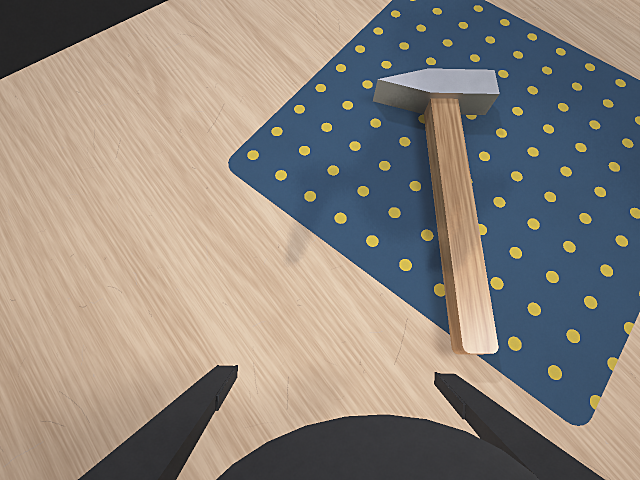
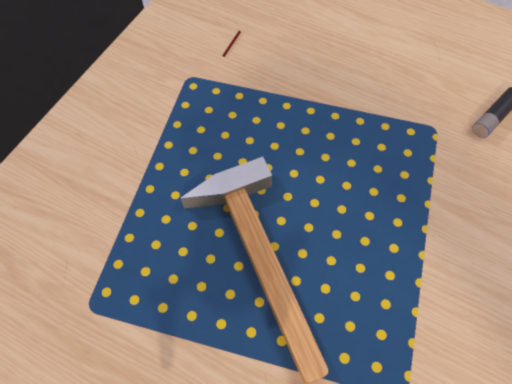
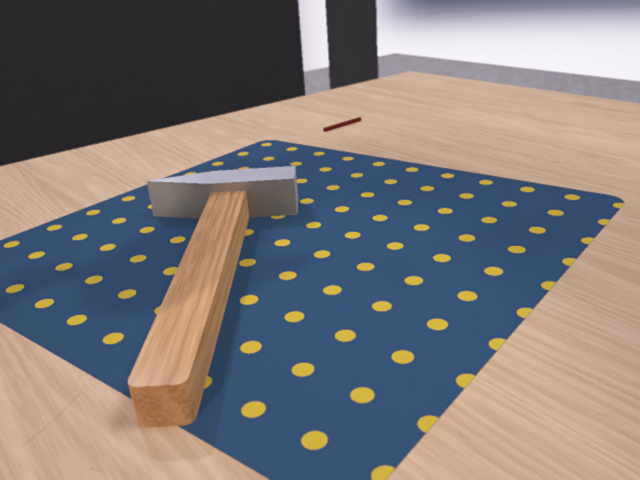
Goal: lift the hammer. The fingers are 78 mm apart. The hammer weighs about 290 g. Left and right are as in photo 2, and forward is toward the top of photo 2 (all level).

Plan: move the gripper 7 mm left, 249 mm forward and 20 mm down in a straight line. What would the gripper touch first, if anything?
Nothing
